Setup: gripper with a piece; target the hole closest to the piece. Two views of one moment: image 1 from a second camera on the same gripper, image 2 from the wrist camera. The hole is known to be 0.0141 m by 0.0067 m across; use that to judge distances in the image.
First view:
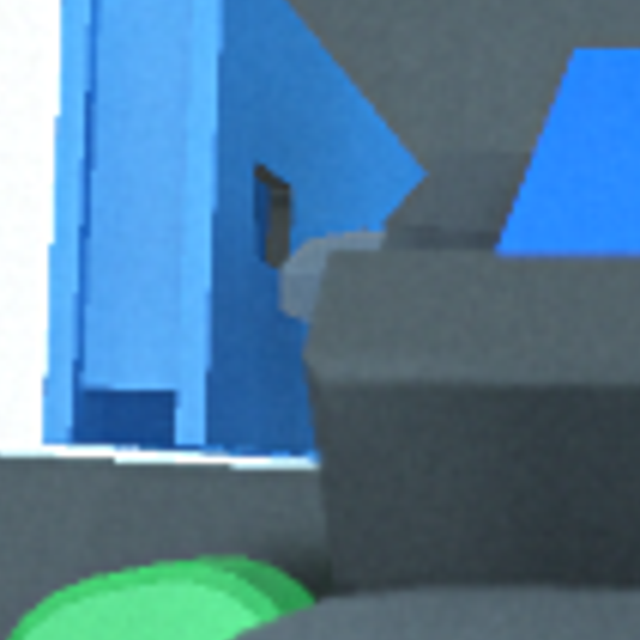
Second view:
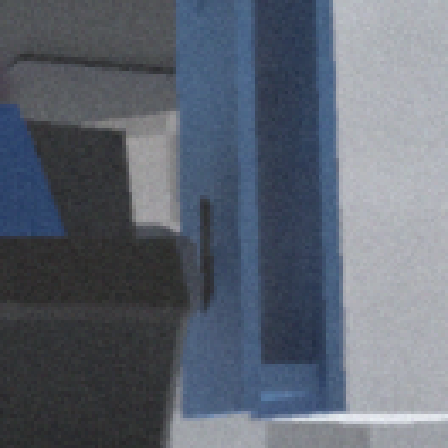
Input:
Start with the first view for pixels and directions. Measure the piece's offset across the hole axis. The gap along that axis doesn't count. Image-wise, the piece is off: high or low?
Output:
Low

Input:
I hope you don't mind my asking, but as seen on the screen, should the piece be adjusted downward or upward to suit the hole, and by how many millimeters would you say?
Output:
Upward, 4.0 mm

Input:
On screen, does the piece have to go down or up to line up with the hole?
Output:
Up

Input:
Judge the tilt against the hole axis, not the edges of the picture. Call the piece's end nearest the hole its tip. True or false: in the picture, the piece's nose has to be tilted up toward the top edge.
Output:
False

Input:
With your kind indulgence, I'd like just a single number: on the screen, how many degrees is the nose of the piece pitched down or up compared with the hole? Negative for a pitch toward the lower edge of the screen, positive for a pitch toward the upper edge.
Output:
+5.6°

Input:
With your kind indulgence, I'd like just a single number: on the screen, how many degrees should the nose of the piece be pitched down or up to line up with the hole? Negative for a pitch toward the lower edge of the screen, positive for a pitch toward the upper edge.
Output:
-5.6°

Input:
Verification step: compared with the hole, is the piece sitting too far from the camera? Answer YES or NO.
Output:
NO

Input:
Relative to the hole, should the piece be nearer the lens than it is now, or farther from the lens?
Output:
Farther

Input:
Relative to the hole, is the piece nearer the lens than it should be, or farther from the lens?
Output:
Nearer
